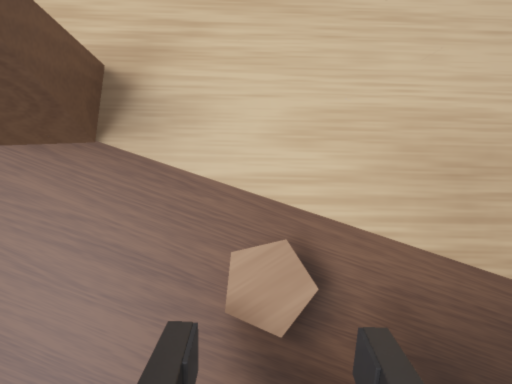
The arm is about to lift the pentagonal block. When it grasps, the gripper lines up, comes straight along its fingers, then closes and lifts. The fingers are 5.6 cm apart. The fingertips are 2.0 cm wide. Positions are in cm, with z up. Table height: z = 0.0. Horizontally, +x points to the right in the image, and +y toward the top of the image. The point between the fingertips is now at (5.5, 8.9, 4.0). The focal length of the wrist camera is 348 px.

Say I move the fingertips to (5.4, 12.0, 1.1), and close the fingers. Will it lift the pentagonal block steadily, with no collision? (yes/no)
yes
